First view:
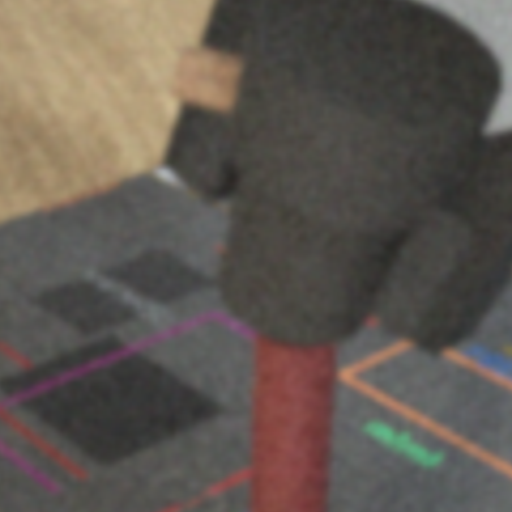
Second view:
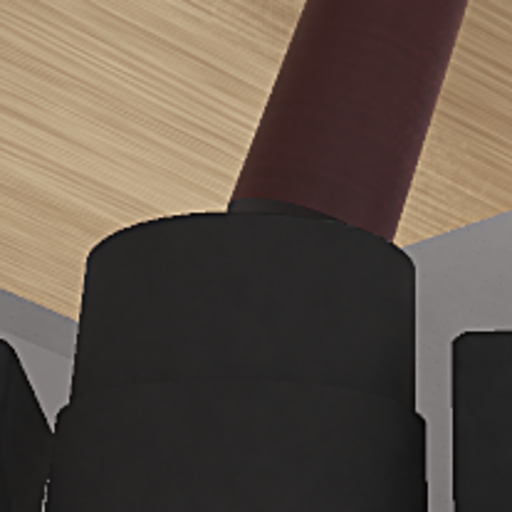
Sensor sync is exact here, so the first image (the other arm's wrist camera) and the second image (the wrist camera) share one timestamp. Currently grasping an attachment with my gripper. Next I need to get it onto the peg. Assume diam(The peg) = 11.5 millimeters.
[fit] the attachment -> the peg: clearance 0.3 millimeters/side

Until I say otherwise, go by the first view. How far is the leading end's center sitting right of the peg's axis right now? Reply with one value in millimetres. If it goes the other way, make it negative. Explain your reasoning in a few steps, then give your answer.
Leading end at [292, 294], peg at [296, 327]
Gap along the axis ≈ 3.6 mm
Pushed straight on, it lands at [291, 316]
Its miss has a component of 5.6 px left
Scale that way ≈ 7.36 px/mm
Offset = 5.6 / 7.36 = 0.8 mm
Final answer: -0.8
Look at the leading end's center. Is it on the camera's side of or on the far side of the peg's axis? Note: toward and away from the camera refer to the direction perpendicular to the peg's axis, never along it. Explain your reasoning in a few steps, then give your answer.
The first view: leading end at [292, 294], peg at [296, 327]
The second view: leading end at [252, 267], peg at [306, 235]
Let g be the gap along the axis, d the offset away from the first view's camera, and s the offset to the right in the first view
s ≈ -0.8 mm
In the first view it looks 4.6 mm out along the axis: 0.86 g + 0.51 d = 4.6
In the second view it looks 3.1 mm out along the axis: 0.96 g - 0.2 d - 0.22 s = 3.1
Solving: g = 3.6 mm, d = 2.9 mm
Final answer: far side
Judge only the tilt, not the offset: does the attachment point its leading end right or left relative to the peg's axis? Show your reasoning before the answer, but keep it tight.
Leading end at [292, 294]
30 mm back along its center line: [356, 111]
If it were straight, that would be at [300, 84]
The difference has a component of 56.2 px right
At about 8.22 px/mm, that's 56.2 / 8.22 = 6.8 mm
Its rear end leans asin(6.8 / 30) = 13° that way, so its leading end points left
Final answer: left
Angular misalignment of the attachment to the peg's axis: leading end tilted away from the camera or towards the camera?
away
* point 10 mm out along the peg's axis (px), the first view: [299, 262]
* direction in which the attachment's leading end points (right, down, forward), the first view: [-0.16, 0.69, 0.71]
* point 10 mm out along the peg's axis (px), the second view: [256, 379]
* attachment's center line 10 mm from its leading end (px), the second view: [243, 425]
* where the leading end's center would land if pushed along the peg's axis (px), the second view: [271, 216]
